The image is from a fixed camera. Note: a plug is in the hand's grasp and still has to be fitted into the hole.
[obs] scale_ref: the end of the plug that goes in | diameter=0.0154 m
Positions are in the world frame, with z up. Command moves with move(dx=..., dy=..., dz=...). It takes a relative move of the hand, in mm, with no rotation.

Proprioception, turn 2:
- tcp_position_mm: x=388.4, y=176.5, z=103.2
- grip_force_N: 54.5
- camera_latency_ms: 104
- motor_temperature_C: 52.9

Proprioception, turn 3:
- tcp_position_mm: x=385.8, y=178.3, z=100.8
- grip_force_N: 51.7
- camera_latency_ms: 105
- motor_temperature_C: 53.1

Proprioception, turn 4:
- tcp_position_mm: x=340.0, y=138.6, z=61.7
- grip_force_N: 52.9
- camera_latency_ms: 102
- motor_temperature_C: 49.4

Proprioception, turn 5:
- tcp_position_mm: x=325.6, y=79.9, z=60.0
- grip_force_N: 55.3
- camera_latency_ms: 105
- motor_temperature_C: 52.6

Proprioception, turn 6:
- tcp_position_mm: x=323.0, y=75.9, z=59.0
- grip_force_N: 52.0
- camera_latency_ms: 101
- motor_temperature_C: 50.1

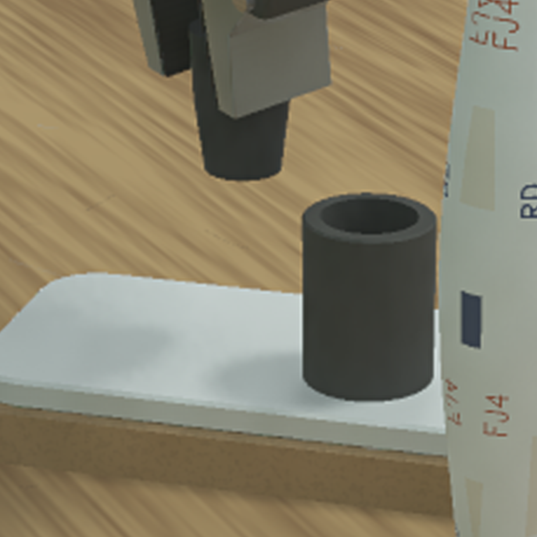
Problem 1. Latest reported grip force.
52.0 N
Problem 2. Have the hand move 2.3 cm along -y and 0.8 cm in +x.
move(dx=8.0, dy=-23.0, dz=0.0)
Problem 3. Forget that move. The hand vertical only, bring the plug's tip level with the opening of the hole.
move(dx=0.0, dy=0.0, dz=-2.0)
